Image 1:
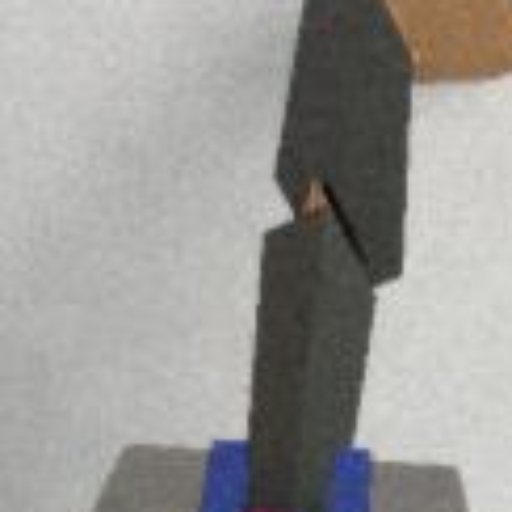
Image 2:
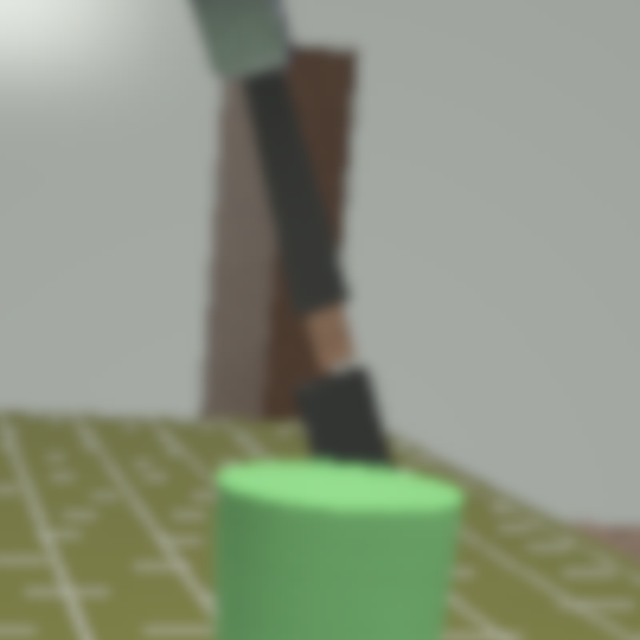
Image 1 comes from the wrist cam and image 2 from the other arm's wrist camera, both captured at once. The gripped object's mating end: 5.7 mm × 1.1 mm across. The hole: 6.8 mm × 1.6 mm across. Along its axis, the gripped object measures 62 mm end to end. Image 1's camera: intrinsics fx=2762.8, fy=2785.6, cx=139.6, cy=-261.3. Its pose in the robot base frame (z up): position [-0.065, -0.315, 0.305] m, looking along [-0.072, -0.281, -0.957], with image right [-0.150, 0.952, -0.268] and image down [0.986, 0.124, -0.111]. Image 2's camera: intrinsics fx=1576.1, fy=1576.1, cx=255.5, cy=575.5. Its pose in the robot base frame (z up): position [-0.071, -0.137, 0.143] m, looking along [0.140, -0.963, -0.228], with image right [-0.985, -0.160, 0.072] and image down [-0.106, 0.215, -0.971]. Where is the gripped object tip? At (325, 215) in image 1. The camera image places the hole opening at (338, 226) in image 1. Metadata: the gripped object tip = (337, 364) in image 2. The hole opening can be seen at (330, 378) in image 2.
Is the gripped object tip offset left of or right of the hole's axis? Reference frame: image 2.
Right
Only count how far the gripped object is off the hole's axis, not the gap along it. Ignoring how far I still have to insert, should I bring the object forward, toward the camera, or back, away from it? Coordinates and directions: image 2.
I should bring it forward.
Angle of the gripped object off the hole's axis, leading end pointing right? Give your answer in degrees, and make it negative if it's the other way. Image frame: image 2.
0
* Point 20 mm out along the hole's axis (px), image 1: (324, 358)
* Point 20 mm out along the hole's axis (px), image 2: (292, 235)
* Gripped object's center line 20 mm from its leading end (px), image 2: (300, 220)
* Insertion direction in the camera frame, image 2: [0.27, 0.90, 0.36]
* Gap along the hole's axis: 1.5 mm
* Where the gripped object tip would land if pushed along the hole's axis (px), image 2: (340, 374)
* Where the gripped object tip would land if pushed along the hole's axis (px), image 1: (326, 206)
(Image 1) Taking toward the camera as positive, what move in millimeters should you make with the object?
-1.3 mm
